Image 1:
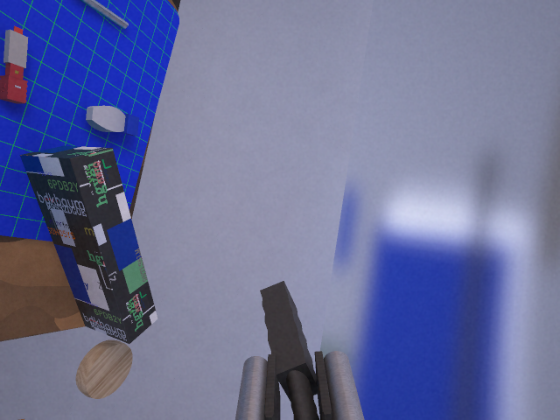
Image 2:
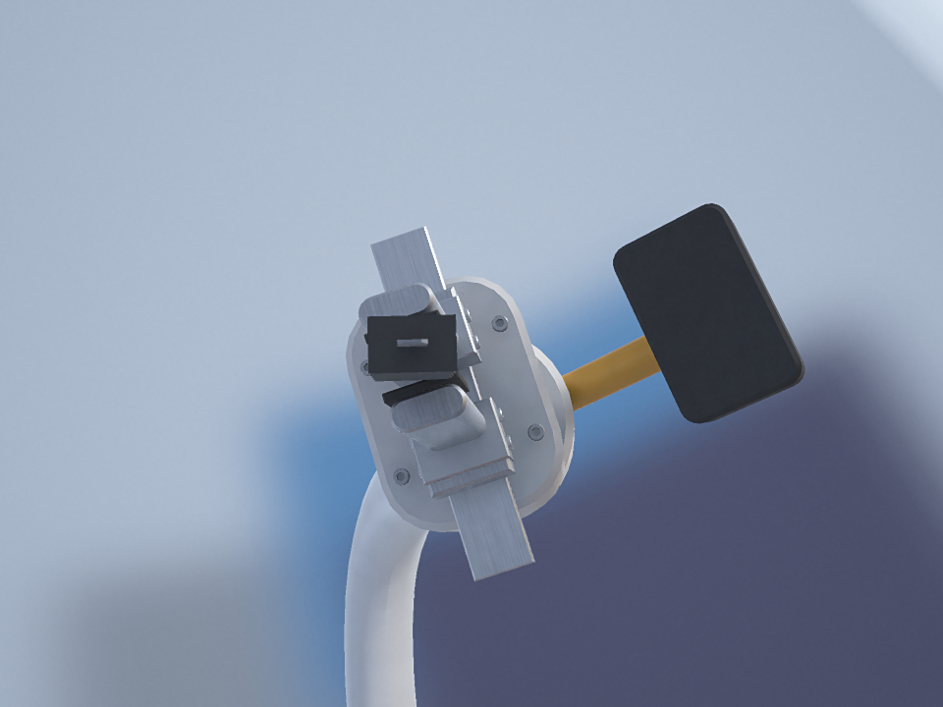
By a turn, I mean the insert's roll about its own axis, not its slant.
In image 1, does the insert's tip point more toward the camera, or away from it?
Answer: Away

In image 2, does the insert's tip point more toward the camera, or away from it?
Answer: Toward

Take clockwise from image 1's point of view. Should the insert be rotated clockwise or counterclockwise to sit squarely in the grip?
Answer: Clockwise
